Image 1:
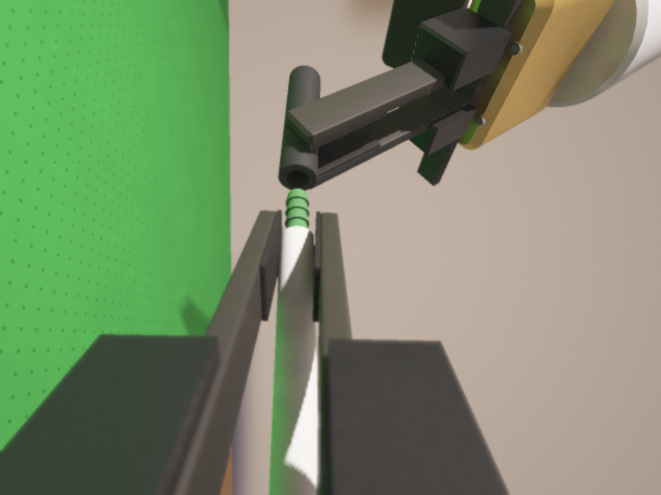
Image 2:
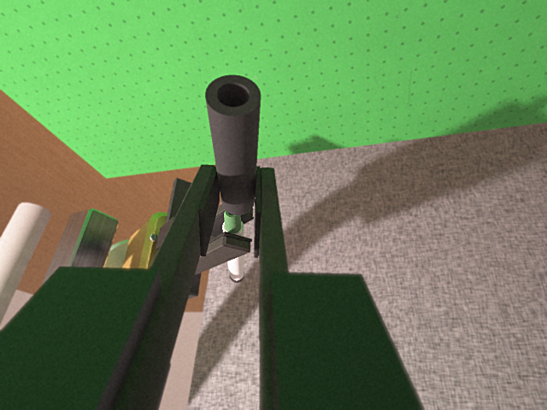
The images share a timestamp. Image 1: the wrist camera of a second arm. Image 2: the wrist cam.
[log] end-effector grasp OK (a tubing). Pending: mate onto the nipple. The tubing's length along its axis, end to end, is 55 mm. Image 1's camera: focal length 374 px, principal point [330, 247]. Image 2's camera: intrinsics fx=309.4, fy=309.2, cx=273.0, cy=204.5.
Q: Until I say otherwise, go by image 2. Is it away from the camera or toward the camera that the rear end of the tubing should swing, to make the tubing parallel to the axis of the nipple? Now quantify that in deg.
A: Away, 3 deg
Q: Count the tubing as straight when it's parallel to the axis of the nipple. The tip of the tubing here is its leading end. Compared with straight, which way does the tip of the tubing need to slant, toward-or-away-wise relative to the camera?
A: Toward the camera
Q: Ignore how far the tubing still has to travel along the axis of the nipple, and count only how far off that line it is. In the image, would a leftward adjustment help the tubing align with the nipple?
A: Yes
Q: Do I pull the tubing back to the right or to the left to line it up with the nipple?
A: left
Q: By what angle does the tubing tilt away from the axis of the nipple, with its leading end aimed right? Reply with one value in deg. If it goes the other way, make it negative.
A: 0
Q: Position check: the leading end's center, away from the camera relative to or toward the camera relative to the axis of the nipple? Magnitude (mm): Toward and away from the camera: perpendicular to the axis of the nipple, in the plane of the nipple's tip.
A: Toward, 0.3 mm
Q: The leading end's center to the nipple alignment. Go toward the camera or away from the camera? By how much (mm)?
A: Away, 0.3 mm
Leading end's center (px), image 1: [297, 178]
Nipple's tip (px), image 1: [297, 194]
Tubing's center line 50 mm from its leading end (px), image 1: [304, 87]
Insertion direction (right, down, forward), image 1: [0.04, 0.84, -0.55]
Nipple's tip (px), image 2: [232, 211]
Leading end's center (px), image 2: [238, 200]
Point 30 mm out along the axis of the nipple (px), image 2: [228, 169]
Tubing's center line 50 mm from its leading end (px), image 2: [233, 109]
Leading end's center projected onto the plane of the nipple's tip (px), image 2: [238, 211]
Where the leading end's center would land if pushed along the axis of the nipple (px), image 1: [297, 200]
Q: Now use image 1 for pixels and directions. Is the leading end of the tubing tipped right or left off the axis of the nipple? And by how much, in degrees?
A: Left, 3 deg
